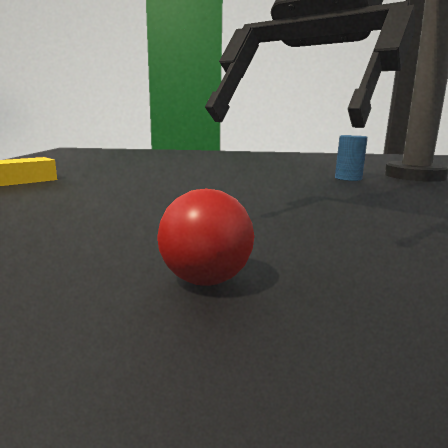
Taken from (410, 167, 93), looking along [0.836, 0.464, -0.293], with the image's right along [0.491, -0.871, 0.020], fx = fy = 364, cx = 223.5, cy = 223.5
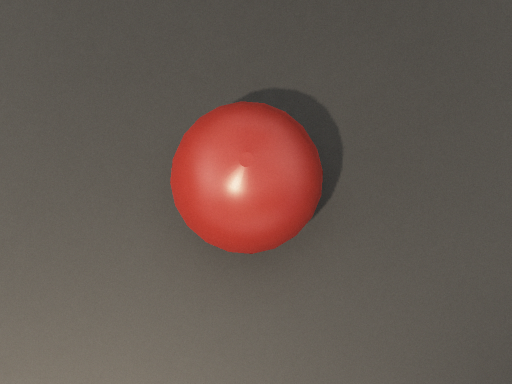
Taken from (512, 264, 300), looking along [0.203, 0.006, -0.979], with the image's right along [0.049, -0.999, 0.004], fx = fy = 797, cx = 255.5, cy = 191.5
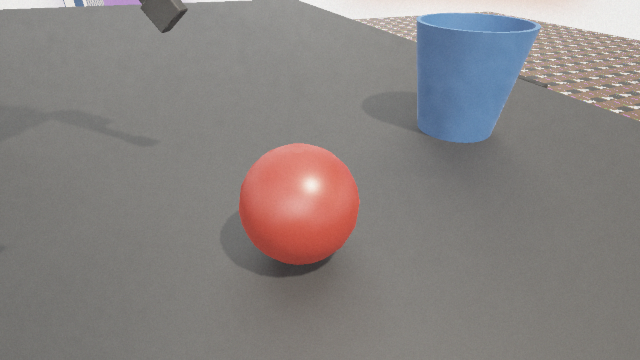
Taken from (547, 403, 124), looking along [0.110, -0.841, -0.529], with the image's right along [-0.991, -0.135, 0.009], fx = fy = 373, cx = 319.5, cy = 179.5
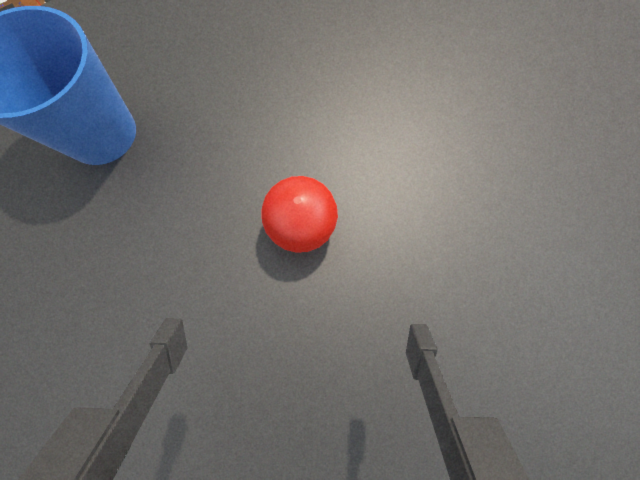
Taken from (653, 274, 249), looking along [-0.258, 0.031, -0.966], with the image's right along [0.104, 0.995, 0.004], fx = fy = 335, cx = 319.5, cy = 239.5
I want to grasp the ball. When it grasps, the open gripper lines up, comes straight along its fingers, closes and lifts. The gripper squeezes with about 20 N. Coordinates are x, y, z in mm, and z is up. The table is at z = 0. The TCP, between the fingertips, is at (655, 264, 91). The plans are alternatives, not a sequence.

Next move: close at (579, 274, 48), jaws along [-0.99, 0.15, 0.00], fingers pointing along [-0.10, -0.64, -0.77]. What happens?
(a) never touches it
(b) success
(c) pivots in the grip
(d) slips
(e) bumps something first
d

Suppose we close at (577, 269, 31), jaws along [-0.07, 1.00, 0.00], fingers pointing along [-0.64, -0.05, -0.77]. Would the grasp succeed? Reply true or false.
true

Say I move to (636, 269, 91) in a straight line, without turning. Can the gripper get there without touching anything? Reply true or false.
true

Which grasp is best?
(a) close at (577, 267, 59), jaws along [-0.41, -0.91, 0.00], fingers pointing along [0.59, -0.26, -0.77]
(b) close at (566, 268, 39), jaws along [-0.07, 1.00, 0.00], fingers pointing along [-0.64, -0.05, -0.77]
(b)

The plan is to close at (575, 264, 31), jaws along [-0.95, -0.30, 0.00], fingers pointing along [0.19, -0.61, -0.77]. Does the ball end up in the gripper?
Yes

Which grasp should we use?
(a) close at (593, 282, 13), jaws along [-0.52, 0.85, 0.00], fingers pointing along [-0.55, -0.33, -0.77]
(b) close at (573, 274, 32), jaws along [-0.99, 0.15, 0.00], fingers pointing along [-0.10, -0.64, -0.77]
(b)

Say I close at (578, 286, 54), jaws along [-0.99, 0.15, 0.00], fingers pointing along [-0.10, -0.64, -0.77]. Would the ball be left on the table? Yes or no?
Yes

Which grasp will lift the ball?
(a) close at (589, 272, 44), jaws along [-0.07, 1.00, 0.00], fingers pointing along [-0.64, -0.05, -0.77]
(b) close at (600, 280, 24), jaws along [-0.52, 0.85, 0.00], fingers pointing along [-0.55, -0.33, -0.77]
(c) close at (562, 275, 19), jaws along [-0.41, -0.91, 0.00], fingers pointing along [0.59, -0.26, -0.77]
(c)

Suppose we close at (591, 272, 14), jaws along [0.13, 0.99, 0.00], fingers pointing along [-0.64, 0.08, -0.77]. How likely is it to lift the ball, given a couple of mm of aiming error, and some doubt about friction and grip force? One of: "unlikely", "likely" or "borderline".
borderline
